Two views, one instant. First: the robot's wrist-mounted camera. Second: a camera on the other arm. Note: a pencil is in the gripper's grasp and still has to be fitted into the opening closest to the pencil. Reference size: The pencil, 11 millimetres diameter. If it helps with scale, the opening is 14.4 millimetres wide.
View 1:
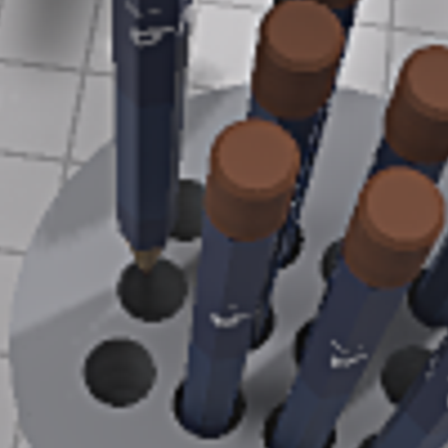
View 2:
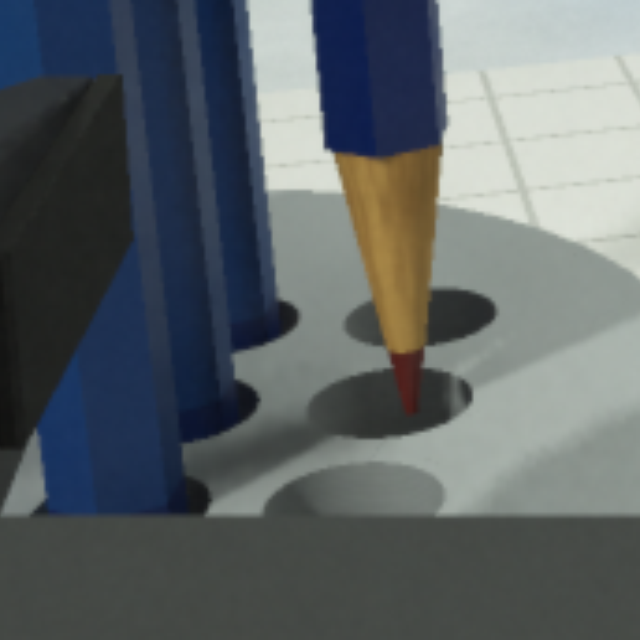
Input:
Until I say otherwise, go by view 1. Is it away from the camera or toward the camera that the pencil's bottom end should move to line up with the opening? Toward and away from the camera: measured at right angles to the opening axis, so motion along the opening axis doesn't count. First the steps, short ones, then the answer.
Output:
View 1: lower end at (146, 274), opening at (152, 289)
View 2: lower end at (411, 412), opening at (390, 401)
Let g be the gap along the axis, d the offset away from view 1's camera, and s the offset to the right in view 1
s ≈ -1.3 mm
In view 1 it looks 3.0 mm out along the axis: 0.35 g + 0.94 d + 0.01 s = 3.0
In view 2 it looks -1.1 mm out along the axis: 0.91 g - 0.4 d - 0.06 s = -1.1
Solving: g = 0.1 mm, d = 3.2 mm
Answer: Toward

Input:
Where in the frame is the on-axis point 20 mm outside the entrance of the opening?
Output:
(153, 251)

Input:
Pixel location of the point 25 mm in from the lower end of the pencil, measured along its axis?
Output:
(147, 225)

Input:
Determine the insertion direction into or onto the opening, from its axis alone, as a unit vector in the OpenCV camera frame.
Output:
[-0.06, 0.39, 0.92]

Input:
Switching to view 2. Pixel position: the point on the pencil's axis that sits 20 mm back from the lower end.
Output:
(391, 190)

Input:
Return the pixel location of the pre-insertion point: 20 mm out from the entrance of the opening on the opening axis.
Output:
(370, 182)

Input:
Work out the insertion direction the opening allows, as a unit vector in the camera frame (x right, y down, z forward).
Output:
[0.06, 0.97, 0.23]

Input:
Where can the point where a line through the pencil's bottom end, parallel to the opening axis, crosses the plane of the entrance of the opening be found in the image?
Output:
(411, 413)

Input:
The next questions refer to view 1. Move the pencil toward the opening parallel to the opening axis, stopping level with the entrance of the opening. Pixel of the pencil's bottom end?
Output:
(146, 274)

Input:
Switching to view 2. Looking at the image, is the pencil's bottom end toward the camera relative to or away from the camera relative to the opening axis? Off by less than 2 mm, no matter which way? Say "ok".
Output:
Toward

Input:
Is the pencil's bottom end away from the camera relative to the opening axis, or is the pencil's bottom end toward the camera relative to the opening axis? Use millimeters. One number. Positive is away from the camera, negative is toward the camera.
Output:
-2.9
